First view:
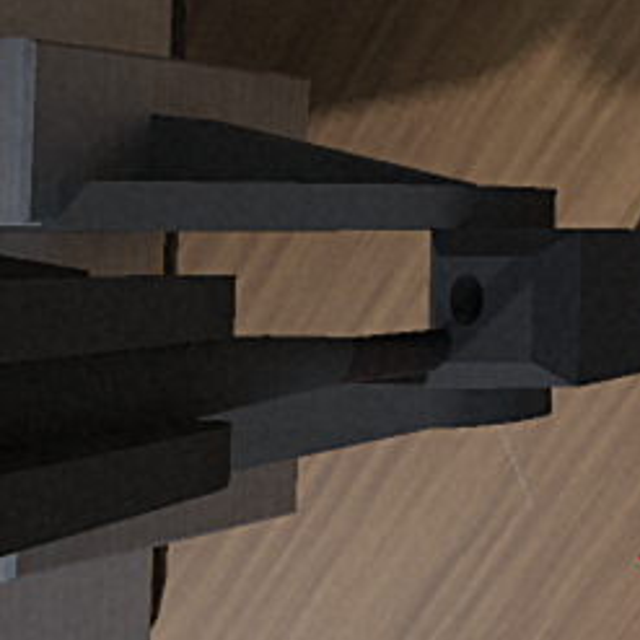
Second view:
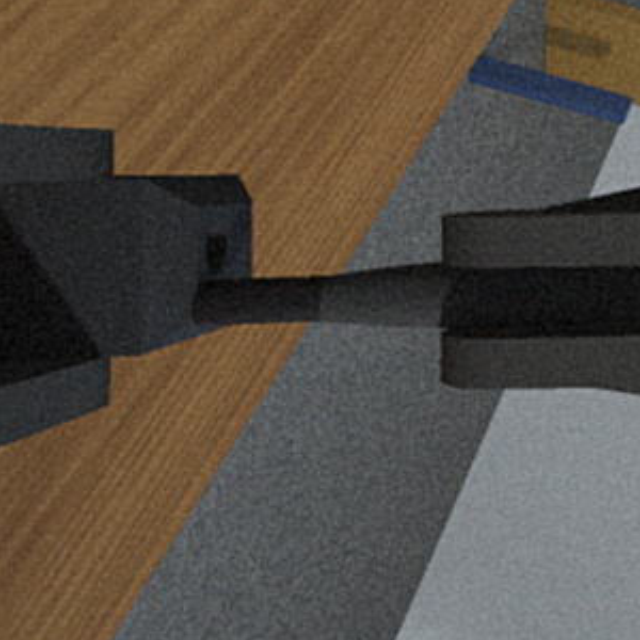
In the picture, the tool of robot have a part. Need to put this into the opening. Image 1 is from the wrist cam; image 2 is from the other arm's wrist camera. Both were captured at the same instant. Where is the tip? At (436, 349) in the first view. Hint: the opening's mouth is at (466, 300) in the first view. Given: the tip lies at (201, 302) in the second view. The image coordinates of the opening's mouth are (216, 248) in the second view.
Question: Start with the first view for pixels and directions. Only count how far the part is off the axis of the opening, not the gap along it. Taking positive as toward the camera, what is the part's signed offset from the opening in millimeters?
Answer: -3 mm

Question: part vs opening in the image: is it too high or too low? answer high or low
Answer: low

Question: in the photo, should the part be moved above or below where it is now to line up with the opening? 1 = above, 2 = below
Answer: 1

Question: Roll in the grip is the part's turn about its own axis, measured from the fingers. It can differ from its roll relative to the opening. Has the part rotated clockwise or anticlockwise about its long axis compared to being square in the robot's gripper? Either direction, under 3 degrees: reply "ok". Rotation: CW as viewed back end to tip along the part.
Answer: Clockwise

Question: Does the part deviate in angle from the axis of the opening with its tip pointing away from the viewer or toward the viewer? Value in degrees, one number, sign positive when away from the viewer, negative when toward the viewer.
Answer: -2.5

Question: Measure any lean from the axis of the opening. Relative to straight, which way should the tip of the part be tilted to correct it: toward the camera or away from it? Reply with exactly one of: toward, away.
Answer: away

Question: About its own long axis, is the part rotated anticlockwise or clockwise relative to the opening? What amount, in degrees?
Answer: 26.1 degrees clockwise

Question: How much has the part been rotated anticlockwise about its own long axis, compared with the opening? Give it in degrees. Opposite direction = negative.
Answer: -26.1

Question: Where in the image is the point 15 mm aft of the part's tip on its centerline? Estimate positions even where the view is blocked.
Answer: (267, 370)

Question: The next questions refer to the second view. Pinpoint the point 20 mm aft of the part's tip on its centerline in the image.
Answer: (461, 293)

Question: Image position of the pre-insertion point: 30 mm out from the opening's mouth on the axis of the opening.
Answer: (588, 239)

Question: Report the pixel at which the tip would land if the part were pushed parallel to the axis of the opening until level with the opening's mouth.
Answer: (199, 302)

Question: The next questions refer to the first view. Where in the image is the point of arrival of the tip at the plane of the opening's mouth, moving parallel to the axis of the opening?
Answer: (438, 349)
